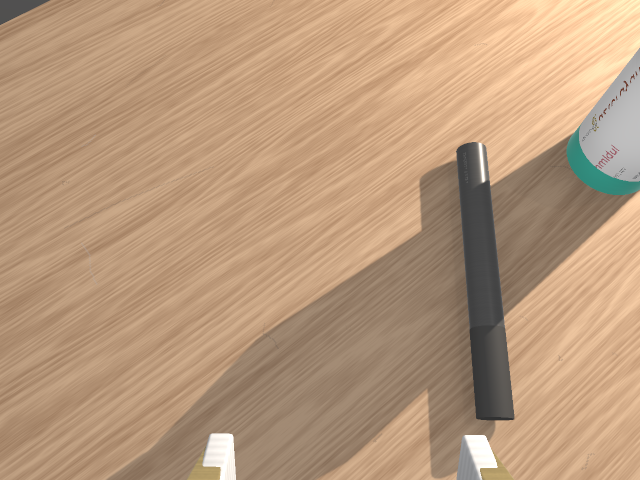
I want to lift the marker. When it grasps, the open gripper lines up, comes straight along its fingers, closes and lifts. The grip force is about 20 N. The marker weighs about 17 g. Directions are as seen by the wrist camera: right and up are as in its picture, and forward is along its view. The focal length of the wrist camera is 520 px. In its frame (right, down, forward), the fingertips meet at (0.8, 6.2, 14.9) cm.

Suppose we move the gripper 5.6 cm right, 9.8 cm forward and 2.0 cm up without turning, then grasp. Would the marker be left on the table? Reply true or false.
false

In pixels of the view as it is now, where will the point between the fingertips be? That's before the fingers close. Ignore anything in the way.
(454, 329)

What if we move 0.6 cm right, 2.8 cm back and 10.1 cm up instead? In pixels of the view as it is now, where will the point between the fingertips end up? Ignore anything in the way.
(377, 74)

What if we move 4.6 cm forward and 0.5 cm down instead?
(340, 420)
